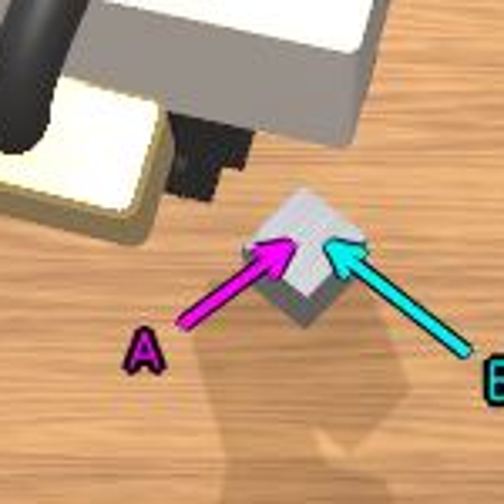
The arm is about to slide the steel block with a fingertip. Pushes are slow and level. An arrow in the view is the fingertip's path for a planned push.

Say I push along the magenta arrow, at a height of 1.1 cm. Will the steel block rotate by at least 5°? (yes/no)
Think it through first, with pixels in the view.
The push goes from [184, 323] to [288, 246].
In the view, it goes mostly right.
The center of mass is at [304, 258].
The push's line passes above the center of mass.
Pushing right, above the center of mass, turns it clockwise.
Answer: yes
